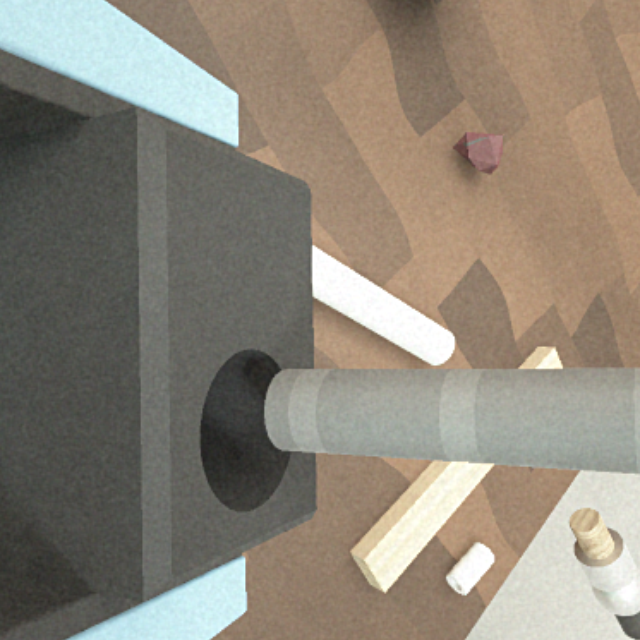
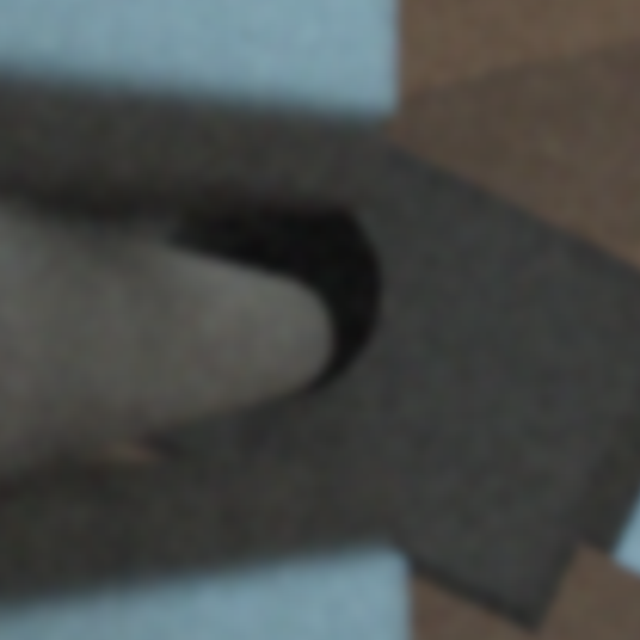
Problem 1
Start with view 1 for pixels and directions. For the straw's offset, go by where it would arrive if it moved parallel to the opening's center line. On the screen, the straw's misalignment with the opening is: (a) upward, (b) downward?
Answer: (a) upward
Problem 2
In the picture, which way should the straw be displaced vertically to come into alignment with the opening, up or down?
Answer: Down
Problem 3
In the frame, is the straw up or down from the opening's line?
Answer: It's up from the line in the frame.
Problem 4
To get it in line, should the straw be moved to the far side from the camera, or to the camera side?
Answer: To the camera side, 2 mm.
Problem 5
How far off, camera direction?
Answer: 2 mm too far from the camera.
